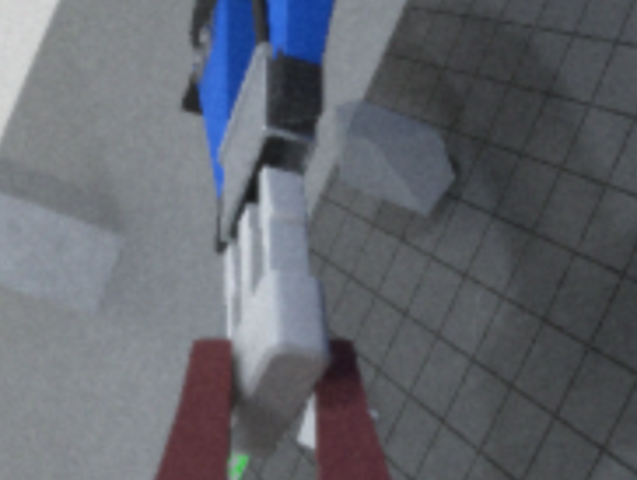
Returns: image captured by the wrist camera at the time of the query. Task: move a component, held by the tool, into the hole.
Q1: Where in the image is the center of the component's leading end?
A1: (263, 215)

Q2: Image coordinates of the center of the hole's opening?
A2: (267, 192)

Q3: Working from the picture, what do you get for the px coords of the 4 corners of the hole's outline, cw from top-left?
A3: (267, 132), (310, 144), (267, 248), (226, 238)

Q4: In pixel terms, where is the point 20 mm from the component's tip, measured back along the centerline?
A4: (266, 292)

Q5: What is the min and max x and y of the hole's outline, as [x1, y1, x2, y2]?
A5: [226, 132, 310, 248]

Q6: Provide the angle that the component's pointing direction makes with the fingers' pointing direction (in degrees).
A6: 8 deg

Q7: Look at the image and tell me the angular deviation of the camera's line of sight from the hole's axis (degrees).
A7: 35 deg

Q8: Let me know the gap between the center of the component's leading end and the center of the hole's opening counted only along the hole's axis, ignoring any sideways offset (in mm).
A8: 11.7 mm

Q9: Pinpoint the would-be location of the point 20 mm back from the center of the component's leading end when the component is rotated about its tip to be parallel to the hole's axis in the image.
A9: (263, 282)

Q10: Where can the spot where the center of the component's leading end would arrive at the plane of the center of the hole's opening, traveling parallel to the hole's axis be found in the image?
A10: (263, 180)

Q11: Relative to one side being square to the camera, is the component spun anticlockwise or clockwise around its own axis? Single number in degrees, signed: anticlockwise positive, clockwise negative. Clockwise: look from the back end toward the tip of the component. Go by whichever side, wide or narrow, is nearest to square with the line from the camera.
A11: -21

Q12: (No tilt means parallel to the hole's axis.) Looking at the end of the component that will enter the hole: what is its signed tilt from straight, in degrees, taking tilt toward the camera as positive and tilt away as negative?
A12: 6°

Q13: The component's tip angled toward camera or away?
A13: toward

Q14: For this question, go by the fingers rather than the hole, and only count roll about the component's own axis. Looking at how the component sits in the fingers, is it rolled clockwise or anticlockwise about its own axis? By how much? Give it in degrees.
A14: Clockwise, 19 deg

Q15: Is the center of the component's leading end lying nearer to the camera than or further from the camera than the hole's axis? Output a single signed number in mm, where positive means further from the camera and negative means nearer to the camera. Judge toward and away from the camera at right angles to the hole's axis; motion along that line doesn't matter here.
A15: -3.1

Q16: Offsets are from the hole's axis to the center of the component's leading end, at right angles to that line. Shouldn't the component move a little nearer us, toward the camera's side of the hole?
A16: No
